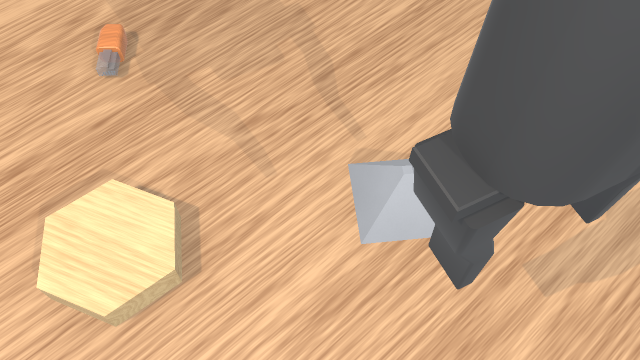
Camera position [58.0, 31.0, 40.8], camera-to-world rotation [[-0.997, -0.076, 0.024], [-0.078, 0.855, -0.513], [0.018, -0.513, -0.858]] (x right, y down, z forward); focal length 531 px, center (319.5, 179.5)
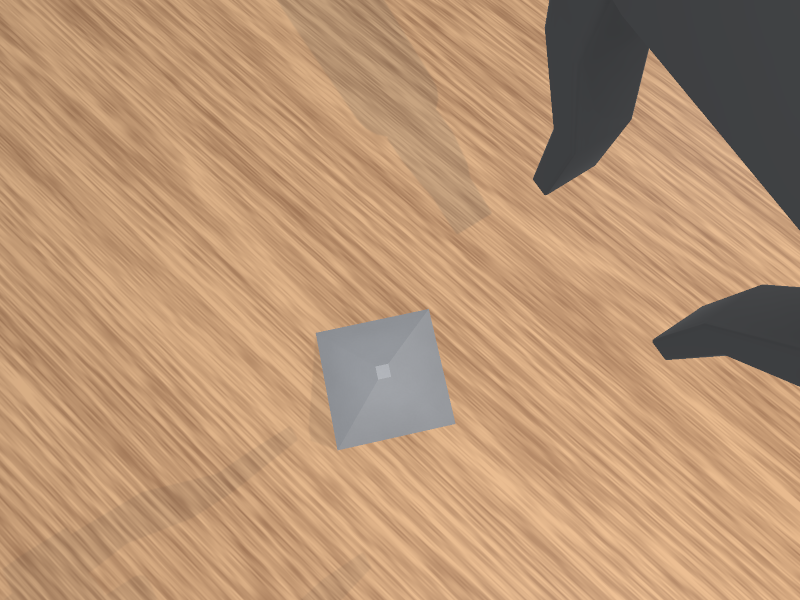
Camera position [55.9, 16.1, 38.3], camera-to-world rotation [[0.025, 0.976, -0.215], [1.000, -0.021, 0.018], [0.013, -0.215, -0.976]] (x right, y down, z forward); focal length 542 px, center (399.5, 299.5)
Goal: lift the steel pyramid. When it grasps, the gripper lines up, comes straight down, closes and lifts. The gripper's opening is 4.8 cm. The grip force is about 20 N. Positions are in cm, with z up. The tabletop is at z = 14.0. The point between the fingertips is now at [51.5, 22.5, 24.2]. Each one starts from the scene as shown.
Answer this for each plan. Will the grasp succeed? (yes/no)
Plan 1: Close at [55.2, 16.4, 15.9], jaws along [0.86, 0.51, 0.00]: no
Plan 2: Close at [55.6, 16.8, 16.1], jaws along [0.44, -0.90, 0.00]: no
